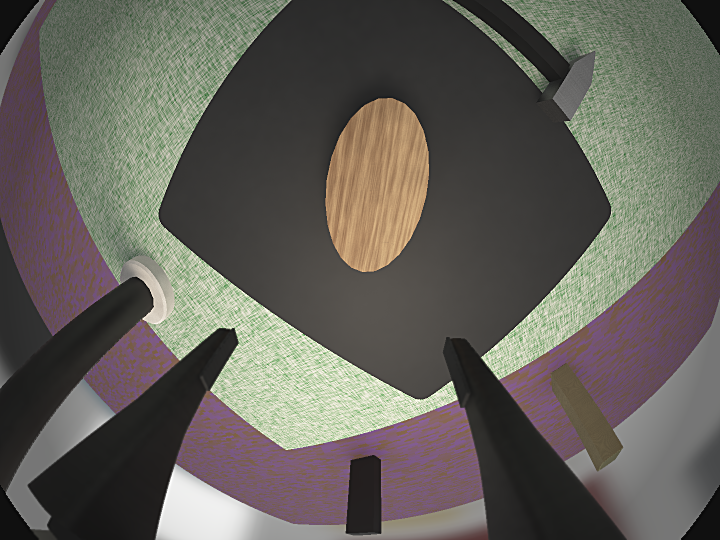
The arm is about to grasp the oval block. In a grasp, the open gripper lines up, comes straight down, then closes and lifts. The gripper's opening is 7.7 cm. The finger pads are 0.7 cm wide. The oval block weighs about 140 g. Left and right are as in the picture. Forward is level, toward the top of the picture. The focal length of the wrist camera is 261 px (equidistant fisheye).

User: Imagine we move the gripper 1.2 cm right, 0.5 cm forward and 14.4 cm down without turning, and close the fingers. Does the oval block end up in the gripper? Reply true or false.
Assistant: true

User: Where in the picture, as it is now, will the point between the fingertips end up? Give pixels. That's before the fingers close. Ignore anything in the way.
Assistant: (370, 228)

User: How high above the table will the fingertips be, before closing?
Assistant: 0.7 cm

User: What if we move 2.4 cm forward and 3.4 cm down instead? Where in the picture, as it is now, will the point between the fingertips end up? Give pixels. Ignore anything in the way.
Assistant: (343, 246)

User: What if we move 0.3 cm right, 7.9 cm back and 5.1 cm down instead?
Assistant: (354, 384)

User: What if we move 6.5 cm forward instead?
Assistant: (328, 141)

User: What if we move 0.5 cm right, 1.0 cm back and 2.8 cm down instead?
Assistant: (355, 322)
